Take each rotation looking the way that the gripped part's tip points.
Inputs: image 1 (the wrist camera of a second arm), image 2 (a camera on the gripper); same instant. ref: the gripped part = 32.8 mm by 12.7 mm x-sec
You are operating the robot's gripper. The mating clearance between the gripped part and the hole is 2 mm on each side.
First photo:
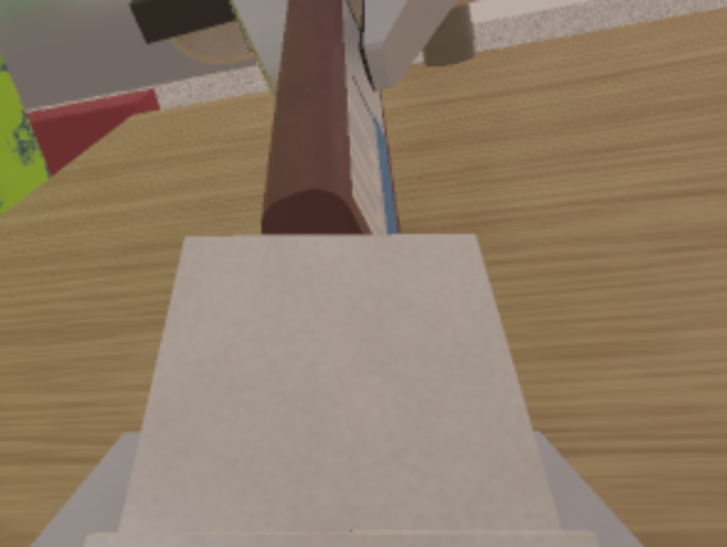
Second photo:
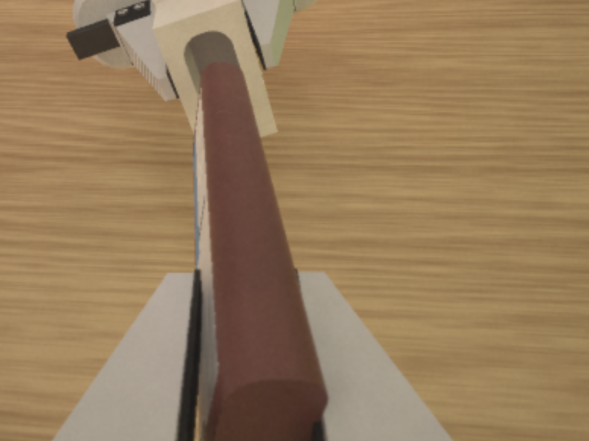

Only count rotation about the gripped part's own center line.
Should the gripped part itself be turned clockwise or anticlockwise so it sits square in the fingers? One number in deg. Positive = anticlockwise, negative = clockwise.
9.2
